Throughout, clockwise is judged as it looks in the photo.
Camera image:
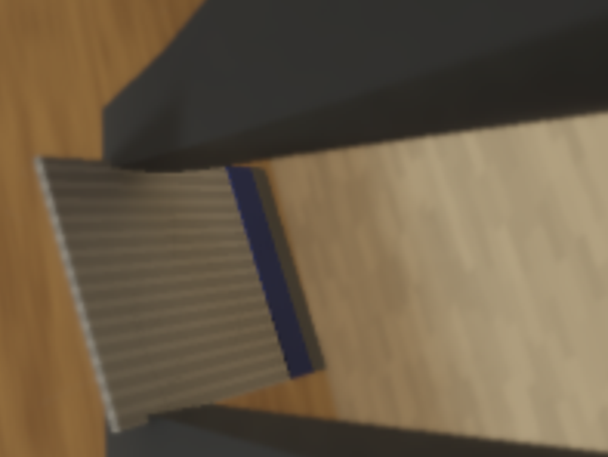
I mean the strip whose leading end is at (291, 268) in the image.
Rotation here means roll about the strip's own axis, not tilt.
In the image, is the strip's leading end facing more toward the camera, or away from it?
away
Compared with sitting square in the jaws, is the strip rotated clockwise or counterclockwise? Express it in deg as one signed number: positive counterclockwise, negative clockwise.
16
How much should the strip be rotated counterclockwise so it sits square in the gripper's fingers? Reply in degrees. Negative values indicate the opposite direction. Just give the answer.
-16
